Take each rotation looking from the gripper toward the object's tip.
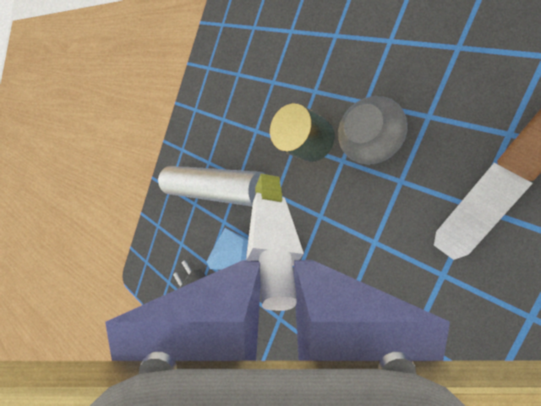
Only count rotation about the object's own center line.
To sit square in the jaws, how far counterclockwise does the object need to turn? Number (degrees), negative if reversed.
19

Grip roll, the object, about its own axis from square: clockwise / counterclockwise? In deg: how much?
19° clockwise
